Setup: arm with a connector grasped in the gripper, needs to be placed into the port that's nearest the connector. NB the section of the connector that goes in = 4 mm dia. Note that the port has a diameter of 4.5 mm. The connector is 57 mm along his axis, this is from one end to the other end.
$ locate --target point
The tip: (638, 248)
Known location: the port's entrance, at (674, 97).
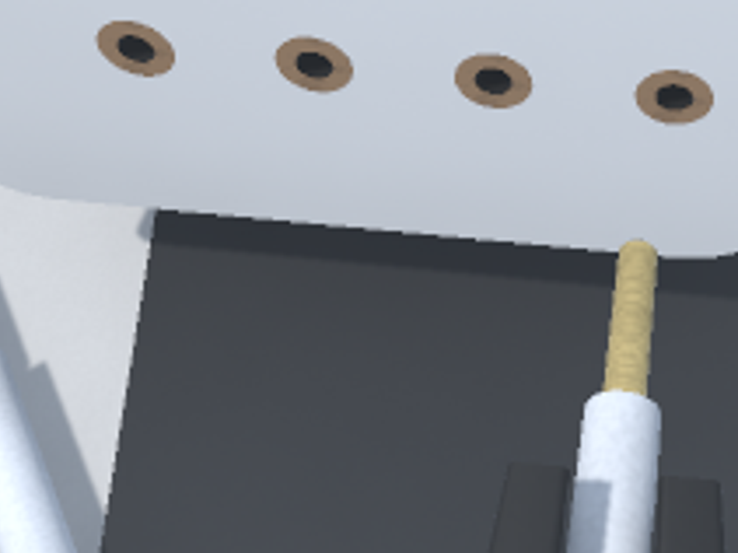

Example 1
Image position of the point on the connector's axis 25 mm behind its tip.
(615, 489)

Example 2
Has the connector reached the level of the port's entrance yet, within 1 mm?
No

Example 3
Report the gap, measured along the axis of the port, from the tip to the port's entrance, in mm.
18 mm

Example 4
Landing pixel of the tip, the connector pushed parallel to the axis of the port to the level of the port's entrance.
(650, 115)

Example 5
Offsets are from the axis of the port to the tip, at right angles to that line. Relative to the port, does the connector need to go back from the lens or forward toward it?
Forward toward the lens, 3 mm.

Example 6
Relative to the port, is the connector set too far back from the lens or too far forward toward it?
Too far back from the lens, 3 mm.

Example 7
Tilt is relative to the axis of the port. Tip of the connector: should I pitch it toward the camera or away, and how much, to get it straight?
Toward, 2°

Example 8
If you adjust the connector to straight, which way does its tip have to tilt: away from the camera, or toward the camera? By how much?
Toward the camera, 2 degrees

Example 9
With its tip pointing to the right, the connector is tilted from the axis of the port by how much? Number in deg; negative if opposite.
1
